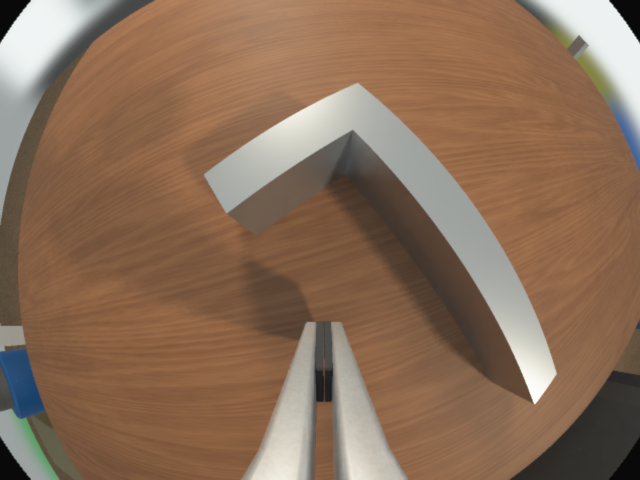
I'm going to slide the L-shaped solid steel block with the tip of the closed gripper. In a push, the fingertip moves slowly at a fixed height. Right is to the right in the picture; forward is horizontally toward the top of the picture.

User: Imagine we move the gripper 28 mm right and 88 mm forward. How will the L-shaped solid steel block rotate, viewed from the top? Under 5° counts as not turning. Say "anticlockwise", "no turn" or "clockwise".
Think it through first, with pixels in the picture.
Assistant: The push goes from [323, 338] to [387, 112].
In the picture, it goes mostly up.
The center of mass is at [419, 238]. Projected to the push's height, it's at [412, 242].
The push's line passes left of the center of mass.
Pushing up, left of the center of mass, turns it clockwise.
Answer: clockwise
